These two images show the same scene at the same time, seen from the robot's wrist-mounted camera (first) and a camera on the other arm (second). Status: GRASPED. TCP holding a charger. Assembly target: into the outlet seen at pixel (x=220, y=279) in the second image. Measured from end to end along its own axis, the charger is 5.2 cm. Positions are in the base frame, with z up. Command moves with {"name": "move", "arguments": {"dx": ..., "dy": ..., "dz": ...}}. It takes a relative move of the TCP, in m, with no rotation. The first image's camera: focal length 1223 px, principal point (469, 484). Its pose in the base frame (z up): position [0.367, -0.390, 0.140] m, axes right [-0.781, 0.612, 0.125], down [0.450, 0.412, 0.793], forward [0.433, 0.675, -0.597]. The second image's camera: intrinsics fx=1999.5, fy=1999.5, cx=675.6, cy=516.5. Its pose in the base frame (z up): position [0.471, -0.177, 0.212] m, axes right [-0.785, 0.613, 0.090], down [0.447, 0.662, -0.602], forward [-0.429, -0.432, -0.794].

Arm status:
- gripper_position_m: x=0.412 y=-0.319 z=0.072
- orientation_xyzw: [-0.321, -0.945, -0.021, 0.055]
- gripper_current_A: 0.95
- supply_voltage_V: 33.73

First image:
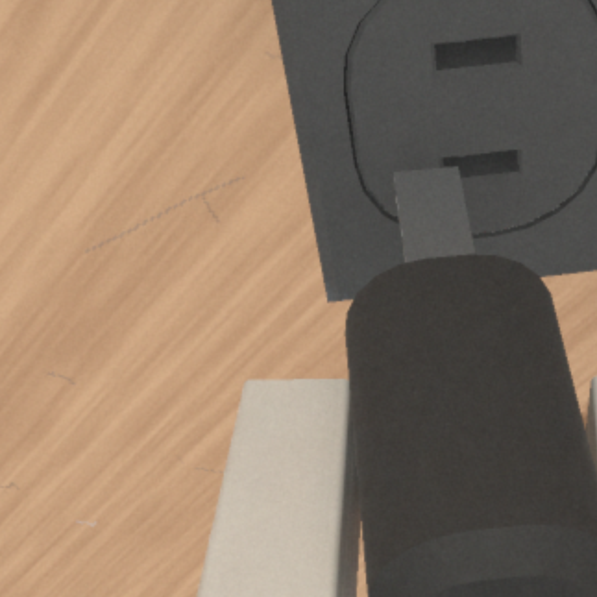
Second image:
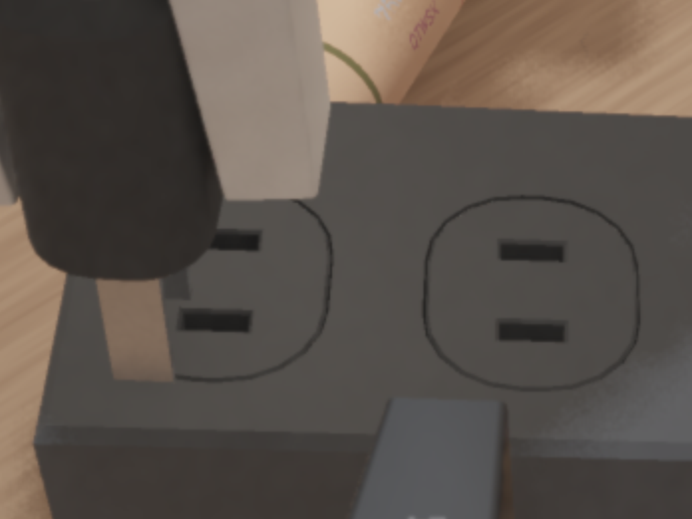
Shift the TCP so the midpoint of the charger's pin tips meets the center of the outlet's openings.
{"name": "move", "arguments": {"dx": -0.011, "dy": -0.006, "dz": -0.002}}
